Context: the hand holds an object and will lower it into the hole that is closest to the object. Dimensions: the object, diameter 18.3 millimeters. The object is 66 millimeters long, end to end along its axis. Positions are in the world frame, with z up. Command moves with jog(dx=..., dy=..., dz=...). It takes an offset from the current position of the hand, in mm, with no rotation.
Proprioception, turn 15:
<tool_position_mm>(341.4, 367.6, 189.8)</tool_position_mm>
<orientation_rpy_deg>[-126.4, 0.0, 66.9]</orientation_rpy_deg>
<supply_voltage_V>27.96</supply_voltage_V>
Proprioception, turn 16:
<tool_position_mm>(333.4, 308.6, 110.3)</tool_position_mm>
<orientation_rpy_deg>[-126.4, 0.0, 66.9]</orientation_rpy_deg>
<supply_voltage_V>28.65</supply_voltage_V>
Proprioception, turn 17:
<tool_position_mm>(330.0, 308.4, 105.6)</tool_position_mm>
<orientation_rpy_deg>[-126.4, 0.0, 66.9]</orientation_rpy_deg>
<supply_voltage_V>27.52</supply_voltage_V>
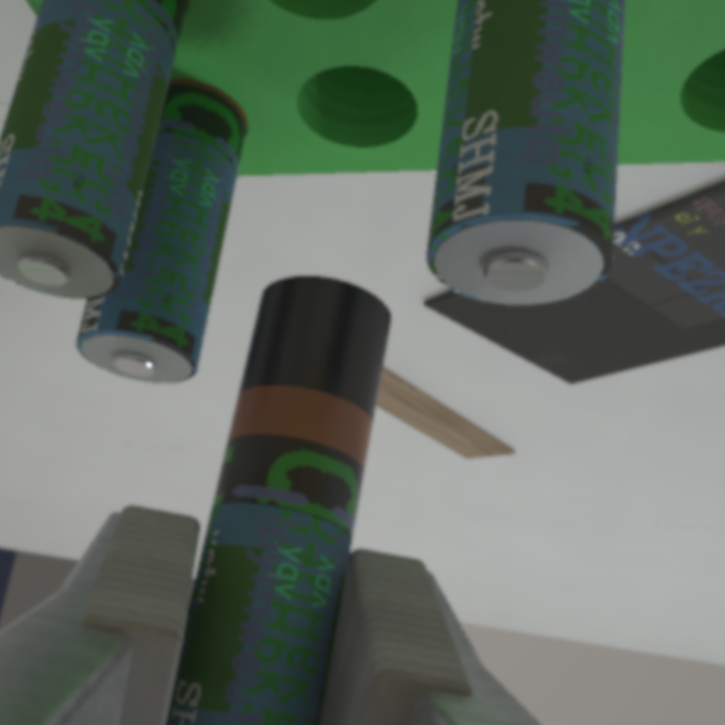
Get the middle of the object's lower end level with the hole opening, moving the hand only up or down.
jog(dx=0.0, dy=0.0, dz=-35.7)

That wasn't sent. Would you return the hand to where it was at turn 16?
jog(dx=3.4, dy=0.2, dz=4.7)
